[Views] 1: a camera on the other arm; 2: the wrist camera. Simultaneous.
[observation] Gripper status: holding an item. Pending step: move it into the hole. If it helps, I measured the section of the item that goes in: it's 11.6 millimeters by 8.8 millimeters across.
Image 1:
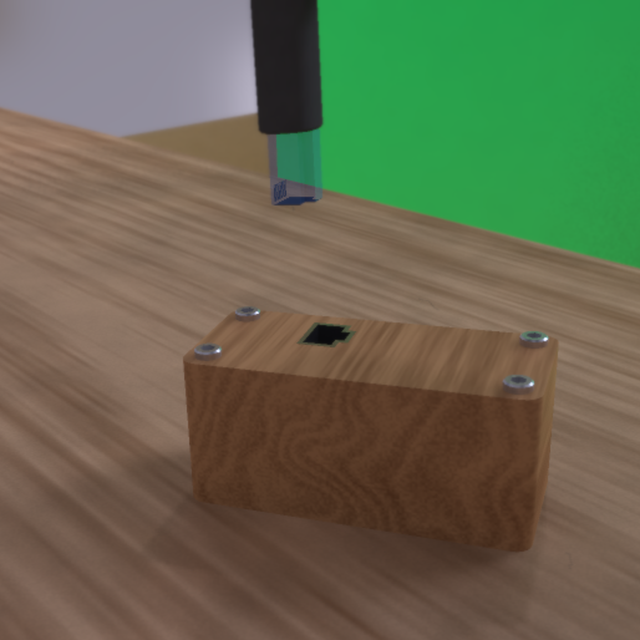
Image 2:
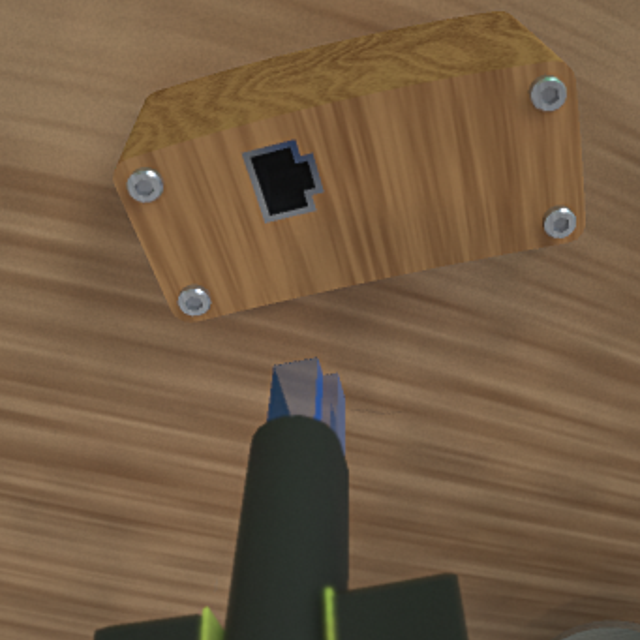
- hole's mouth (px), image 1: (324, 334)
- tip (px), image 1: (295, 200)
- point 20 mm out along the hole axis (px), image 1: (323, 255)
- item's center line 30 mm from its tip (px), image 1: (287, 55)
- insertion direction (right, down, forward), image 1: [0.05, 0.91, 0.40]
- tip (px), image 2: (305, 391)
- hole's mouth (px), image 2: (279, 182)
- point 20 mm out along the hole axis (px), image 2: (280, 237)
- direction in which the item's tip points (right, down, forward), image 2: [0.06, -0.68, 0.73]
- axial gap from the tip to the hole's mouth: 37.4 mm
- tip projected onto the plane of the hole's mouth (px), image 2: (299, 260)
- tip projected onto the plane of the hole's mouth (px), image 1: (299, 360)
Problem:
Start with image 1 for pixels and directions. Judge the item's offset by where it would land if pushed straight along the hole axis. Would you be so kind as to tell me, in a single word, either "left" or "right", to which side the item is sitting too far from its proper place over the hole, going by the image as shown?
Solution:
left
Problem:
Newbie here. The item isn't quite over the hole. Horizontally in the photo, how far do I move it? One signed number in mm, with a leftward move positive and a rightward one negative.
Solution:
-6.0 mm
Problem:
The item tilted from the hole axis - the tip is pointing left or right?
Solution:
right
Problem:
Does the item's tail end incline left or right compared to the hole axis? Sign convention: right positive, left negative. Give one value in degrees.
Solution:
-1.6
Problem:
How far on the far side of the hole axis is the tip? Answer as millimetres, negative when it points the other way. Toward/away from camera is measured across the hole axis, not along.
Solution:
-15.6
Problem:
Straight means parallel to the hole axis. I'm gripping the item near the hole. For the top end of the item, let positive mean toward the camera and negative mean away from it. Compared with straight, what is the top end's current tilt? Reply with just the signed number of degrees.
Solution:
-5.3
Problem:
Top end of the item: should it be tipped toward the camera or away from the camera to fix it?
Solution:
toward
